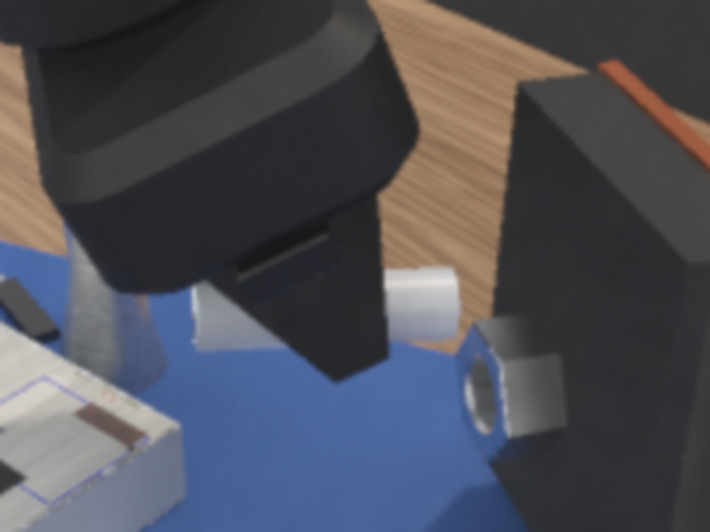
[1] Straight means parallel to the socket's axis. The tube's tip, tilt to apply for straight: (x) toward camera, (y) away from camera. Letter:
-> y
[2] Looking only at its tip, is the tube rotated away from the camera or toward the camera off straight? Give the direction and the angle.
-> Toward the camera, 7°
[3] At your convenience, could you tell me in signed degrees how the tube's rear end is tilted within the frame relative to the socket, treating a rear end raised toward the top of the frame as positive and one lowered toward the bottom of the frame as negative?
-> +7°
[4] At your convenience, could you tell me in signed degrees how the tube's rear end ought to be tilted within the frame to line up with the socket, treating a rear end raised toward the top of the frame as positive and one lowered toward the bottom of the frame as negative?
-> -7°
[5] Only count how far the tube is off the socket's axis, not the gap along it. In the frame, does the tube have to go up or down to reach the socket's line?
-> It has to go down in the frame.
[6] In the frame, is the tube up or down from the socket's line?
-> It's up from the line in the frame.
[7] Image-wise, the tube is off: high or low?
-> High
